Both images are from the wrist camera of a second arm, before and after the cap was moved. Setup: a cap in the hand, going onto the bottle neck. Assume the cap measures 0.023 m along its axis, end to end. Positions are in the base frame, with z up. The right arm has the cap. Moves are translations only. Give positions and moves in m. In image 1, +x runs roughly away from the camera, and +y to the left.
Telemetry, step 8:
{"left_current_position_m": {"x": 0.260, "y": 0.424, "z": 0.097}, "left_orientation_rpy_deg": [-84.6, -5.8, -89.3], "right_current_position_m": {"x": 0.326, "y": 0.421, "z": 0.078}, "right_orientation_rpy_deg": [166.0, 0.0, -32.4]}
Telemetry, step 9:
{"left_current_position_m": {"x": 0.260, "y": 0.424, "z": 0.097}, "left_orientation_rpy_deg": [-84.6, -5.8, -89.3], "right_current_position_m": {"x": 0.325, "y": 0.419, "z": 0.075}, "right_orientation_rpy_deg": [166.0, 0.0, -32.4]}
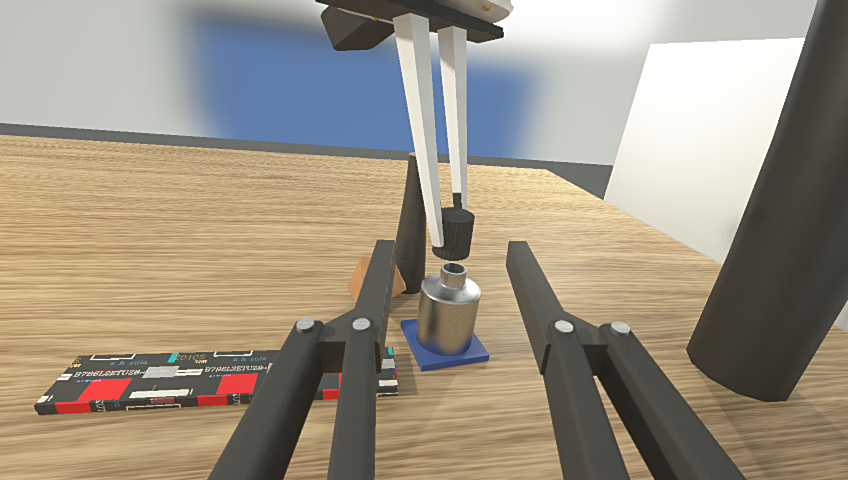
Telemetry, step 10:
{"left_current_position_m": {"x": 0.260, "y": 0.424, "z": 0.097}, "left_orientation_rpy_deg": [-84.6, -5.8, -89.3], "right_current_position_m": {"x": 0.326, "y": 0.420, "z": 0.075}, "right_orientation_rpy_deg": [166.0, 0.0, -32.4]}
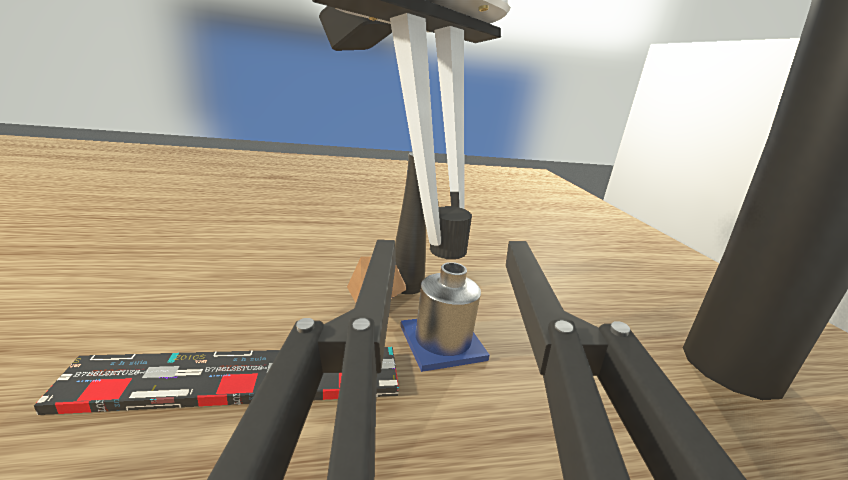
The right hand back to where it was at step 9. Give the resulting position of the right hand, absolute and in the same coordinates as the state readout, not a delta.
{"x": 0.325, "y": 0.419, "z": 0.075}
